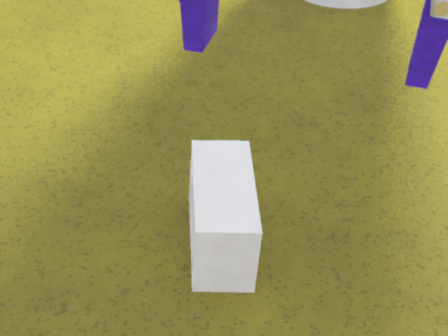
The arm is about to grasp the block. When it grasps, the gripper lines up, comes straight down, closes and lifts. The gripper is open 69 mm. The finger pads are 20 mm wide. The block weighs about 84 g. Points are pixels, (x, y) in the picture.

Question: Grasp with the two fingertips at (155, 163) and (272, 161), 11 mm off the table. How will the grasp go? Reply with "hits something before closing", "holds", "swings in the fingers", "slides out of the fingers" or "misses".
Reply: misses
